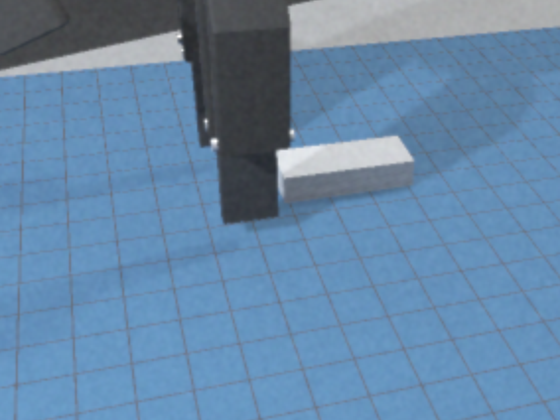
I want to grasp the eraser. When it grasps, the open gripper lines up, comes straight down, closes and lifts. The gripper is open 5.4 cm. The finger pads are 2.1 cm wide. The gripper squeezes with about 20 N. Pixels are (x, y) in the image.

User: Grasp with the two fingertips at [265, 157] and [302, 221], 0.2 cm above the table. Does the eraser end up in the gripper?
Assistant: Yes.
